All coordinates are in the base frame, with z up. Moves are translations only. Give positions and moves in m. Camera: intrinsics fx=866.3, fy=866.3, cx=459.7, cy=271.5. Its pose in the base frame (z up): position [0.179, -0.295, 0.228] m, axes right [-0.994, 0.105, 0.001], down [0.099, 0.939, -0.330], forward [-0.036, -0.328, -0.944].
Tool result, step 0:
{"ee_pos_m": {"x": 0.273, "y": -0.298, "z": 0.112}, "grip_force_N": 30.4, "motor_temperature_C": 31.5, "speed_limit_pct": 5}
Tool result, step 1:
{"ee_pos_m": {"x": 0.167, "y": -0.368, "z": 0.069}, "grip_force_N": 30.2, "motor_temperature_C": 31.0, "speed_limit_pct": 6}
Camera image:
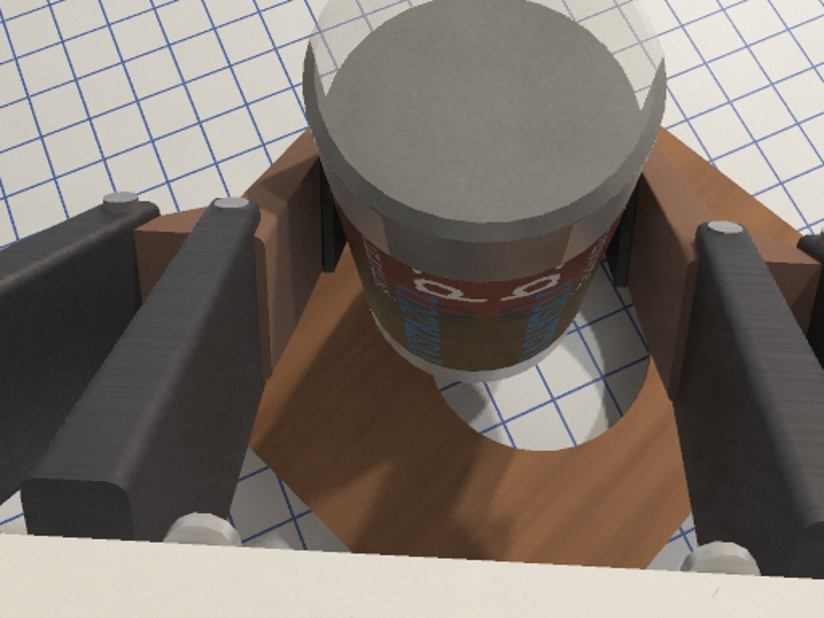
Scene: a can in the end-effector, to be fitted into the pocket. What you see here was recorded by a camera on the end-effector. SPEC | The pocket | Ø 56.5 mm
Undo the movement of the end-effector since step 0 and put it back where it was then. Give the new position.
{"x": 0.273, "y": -0.298, "z": 0.112}
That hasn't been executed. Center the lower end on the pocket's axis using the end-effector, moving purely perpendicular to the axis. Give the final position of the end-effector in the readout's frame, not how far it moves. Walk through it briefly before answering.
Now at {"x": 0.167, "y": -0.368, "z": 0.069}
Move by {"x": -0.015, "y": 0.013, "z": 0.000}
x: 0.167 - 0.015 = 0.152
y: -0.368 + 0.013 = -0.355
z: 0.069 + 0.000 = 0.069
Answer: {"x": 0.152, "y": -0.355, "z": 0.069}
